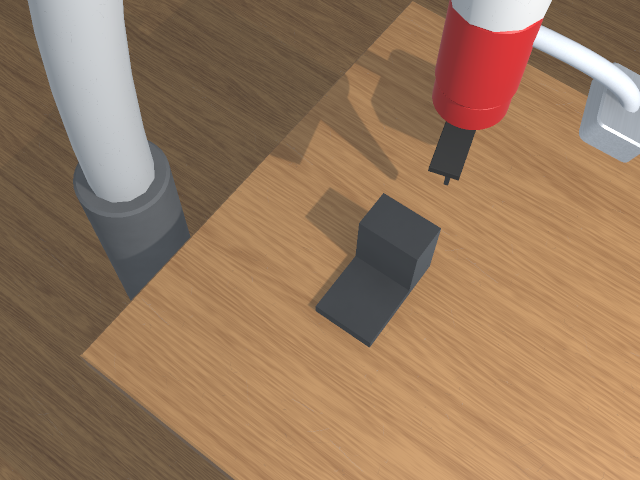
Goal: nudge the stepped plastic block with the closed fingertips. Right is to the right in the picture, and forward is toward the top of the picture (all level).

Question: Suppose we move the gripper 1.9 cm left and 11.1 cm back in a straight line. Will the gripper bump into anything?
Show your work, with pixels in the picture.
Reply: Path of the gripper's tip: (446, 181) to (433, 301)
Height above the table: 6.9 cm to 6.9 cm
After 4.3 cm, a finger hits the stepped plastic block at (438, 227).
Answer: Yes.
